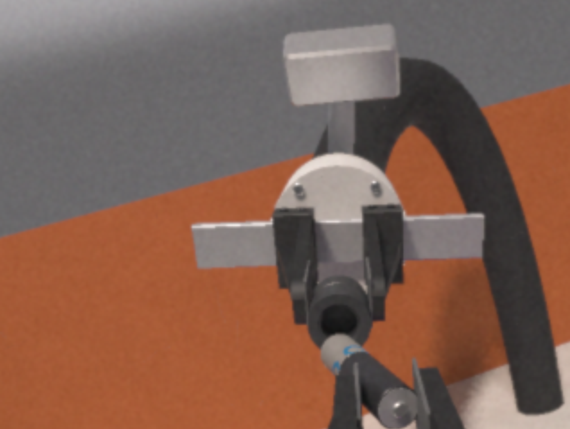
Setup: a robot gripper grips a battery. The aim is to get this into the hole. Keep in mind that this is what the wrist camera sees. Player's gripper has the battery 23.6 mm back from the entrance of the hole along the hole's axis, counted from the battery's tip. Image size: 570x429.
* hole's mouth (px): (339, 325)
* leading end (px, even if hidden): (338, 352)
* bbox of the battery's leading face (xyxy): [320, 334, 355, 369]
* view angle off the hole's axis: 18°
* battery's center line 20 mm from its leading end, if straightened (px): (338, 381)
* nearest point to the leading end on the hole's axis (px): (339, 352)
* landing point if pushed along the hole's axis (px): (338, 325)

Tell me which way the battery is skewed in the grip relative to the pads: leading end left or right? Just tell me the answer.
left

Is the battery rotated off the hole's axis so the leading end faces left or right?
left

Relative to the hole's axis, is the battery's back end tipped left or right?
right

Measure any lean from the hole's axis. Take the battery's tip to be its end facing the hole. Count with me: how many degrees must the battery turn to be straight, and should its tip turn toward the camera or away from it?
4 degrees, toward the camera.
